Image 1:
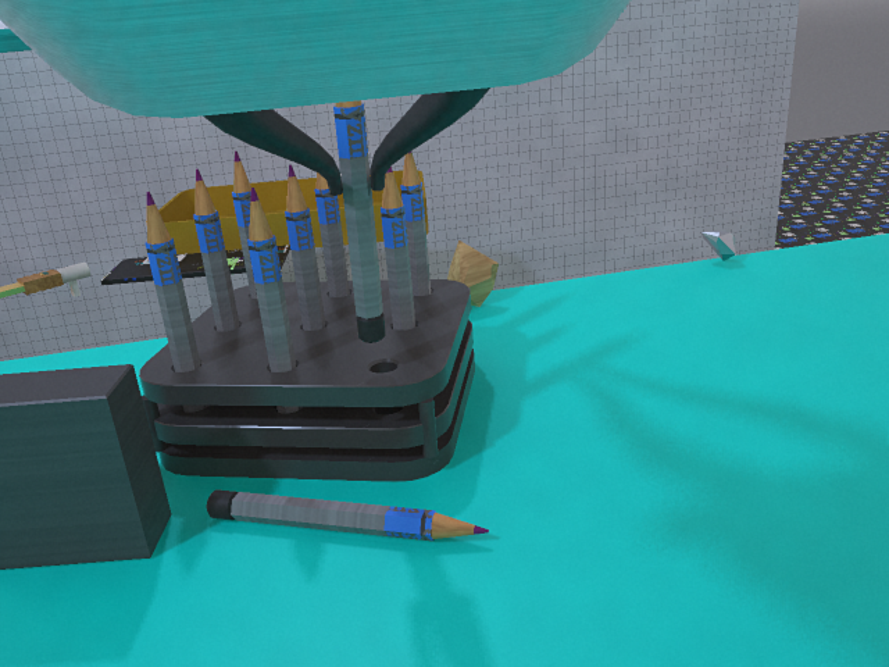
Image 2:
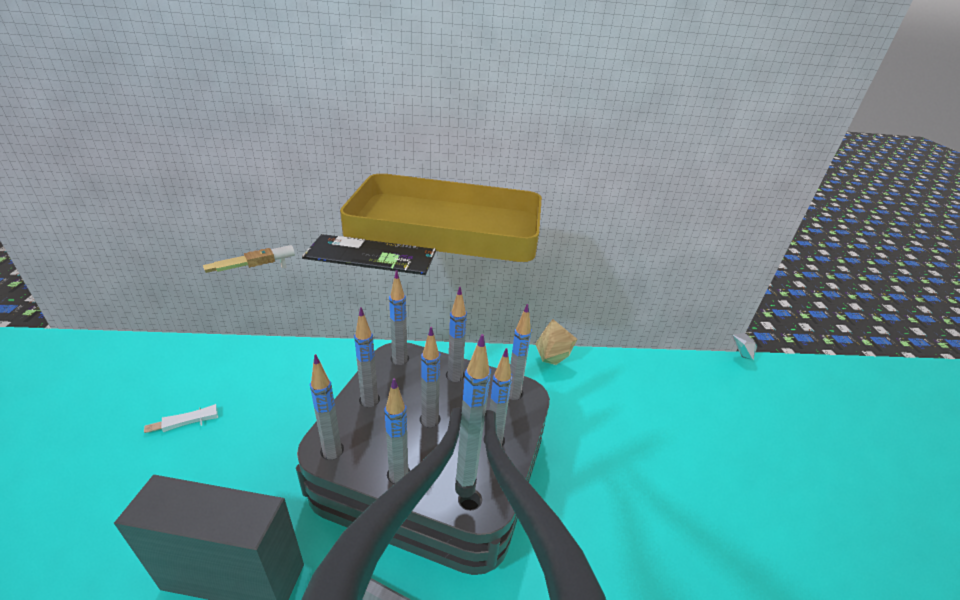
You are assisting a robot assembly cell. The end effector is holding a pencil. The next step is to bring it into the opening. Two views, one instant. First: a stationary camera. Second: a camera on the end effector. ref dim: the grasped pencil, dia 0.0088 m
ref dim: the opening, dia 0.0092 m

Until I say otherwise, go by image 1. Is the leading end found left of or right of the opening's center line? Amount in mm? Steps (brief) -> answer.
Leading end at (372, 338), opening at (383, 365)
Gap along the axis ≈ 11.3 mm
Pushed straight in, it lands at (376, 370)
Its miss has a component of 7.9 px left
Scale that way ≈ 3.06 px/mm
Offset = 7.9 / 3.06 = 2.6 mm
So: 2.6 mm left
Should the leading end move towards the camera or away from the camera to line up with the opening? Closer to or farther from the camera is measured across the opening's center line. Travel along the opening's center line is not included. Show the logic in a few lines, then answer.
Image 1: leading end at (372, 338), opening at (383, 365)
Image 2: leading end at (465, 489), opening at (470, 499)
Let g be the gap along the axis, d the offset away from image 1's camera, and s the offset to the right in image 1
s ≈ -2.6 mm
In image 1 it looks 9.1 mm out along the axis: 0.91 g + 0.42 d = 9.1
In image 2 it looks 3.8 mm out along the axis: 0.53 g + 0.85 d + 0.01 s = 3.8
Solving: g = 11.1 mm, d = -2.4 mm
So: Away
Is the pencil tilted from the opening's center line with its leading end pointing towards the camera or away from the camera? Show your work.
Leading end at (372, 338)
50 mm back along its center line: (356, 184)
If it were straight, that would be at (354, 183)
The difference has a component of 1.5 px towards the camera
At about 0.7 px/mm, that's 1.5 / 0.7 = 2.1 mm
Its top leans asin(2.1 / 50) = 2° that way, so its leading end points away from the camera
So: Away
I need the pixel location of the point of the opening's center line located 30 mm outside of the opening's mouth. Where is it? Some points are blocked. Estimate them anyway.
(373, 279)
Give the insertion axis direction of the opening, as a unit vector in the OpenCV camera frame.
[0.08, 0.92, 0.39]
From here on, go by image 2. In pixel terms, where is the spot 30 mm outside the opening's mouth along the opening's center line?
(474, 457)
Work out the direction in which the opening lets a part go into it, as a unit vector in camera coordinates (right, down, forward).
[-0.08, 0.81, 0.59]
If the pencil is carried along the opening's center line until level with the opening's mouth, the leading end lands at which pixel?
(463, 504)
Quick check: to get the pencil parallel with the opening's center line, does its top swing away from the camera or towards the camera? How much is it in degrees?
3 degrees away
